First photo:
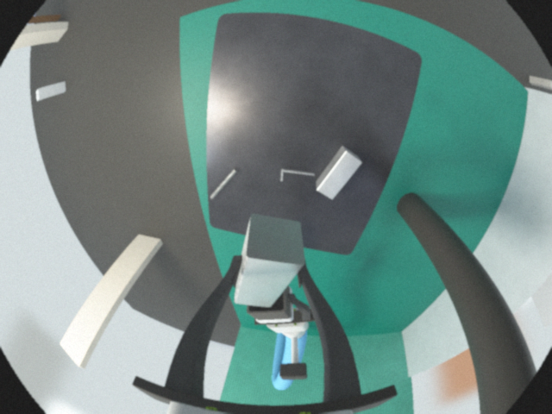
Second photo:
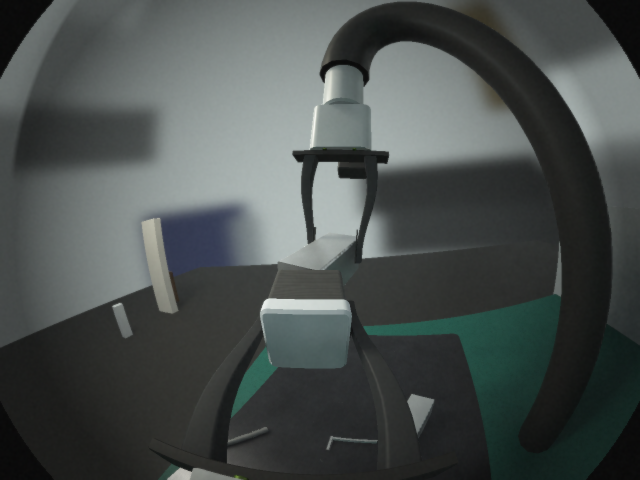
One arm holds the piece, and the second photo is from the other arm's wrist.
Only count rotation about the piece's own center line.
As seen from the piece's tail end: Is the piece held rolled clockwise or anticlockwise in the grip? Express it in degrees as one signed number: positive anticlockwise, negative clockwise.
0
